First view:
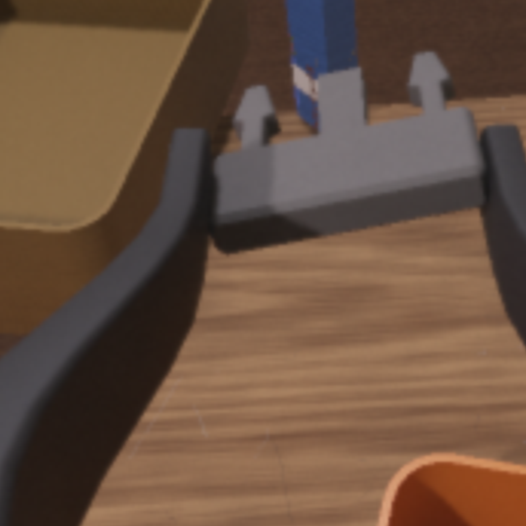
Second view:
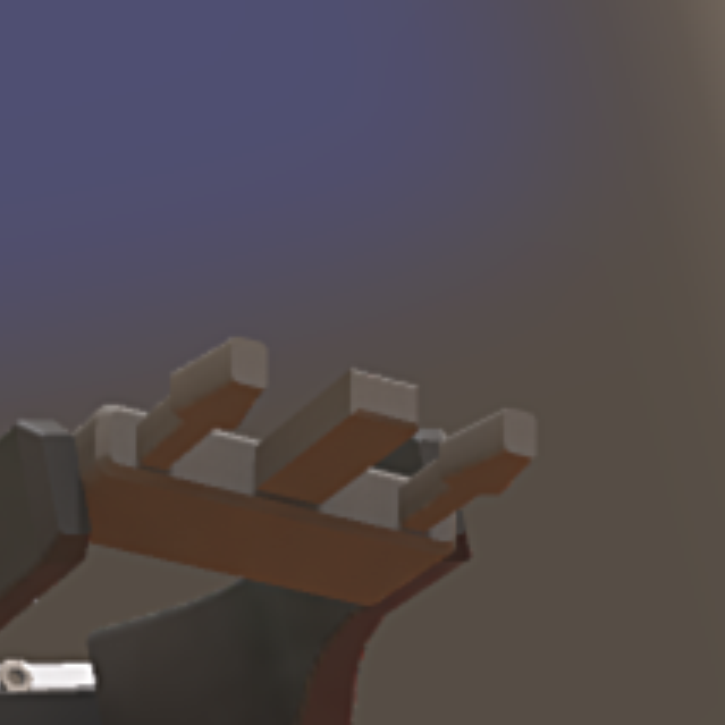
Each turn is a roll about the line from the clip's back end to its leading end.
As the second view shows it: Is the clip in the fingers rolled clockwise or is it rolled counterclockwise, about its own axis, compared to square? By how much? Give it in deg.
13° clockwise

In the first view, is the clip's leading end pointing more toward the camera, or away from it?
Away
